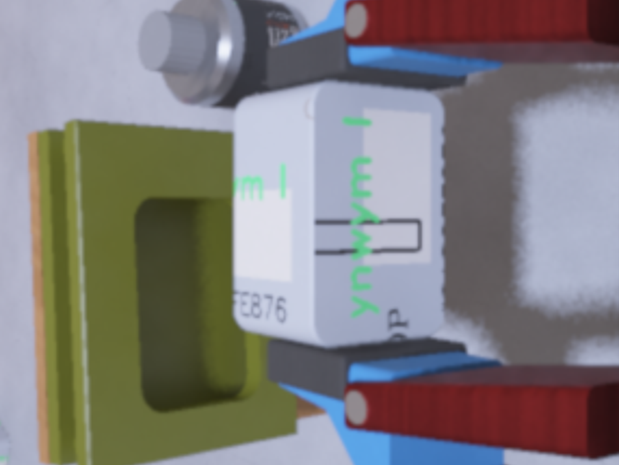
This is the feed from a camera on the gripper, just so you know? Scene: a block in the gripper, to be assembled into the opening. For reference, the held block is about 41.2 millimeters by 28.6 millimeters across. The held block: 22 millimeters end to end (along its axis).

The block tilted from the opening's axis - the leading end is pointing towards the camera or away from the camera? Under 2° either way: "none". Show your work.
If it were straight, the block would be seen about 44° from end-on
It's seen about 37° from end-on
Its back end leans 44 - 37 = 7° towards the camera, so its leading end points away from the camera
Answer: Away
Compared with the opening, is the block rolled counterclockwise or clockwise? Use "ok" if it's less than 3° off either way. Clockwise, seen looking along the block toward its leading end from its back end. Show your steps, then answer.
Across its leading end, its midline runs from (298, 325) to (298, 103)
Matched to the opening, that would run from (298, 325) to (298, 103)
So it's rolled about 0°
Answer: ok
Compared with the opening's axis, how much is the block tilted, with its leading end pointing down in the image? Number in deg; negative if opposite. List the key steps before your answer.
Leading end at (298, 214)
20 mm back along its center line: (374, 214)
If it were straight, that would be at (383, 203)
The difference has a component of 10.4 px down in the image
At about 6.15 px/mm, that's 10.4 / 6.15 = 1.7 mm
Its back end leans asin(1.7 / 20) = 5° that way, so its leading end points up in the image
Answer: -5
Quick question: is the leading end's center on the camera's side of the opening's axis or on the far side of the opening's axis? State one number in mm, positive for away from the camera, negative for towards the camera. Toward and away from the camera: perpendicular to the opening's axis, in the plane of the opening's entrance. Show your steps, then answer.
Leading end at (298, 214), opening at (200, 300)
Gap along the axis ≈ 32.0 mm
Pushed straight in, it lands at (194, 227)
Its miss has a component of 0.8 px towards the camera
Scale that way ≈ 3.8 px/mm
Offset = 0.8 / 3.8 = 0.2 mm
Answer: -0.2
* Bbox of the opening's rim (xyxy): [132, 195, 262, 416]
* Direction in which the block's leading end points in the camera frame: [-0.50, 0.00, 0.86]
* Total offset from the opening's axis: 15.5 mm
